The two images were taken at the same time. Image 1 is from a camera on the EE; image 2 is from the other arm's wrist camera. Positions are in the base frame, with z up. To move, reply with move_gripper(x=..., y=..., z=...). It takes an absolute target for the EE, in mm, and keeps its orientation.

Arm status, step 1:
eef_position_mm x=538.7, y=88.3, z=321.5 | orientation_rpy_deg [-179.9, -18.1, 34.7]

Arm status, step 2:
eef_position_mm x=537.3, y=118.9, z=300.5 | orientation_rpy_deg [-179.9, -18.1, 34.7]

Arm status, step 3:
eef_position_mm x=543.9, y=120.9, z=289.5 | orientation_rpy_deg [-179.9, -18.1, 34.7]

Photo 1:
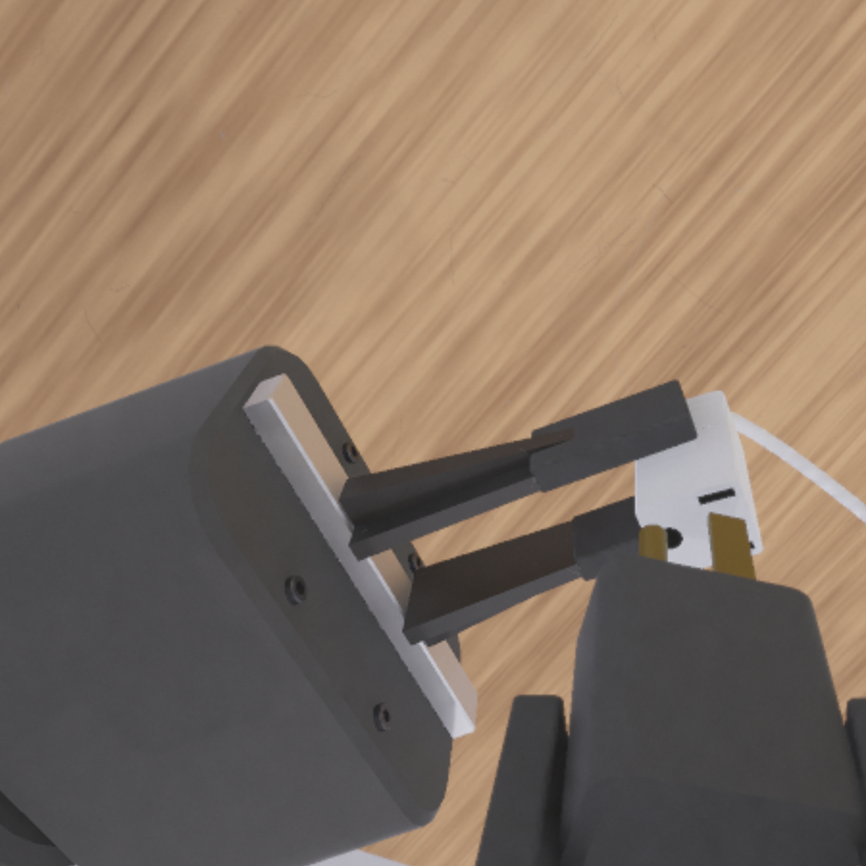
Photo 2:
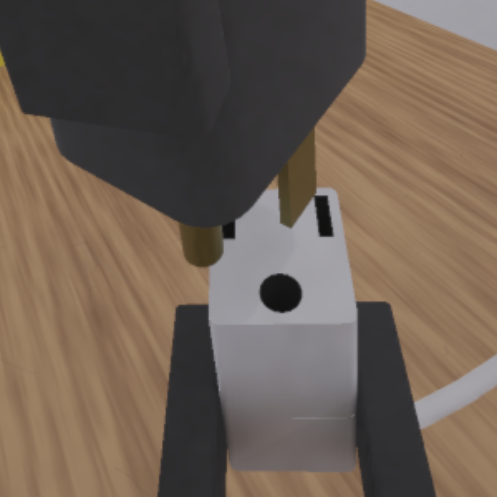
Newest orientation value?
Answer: [-179.9, -18.1, 34.7]

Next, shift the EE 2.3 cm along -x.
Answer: move_gripper(x=520.9, y=120.9, z=289.5)

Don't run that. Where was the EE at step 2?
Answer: x=537.3, y=118.9, z=300.5
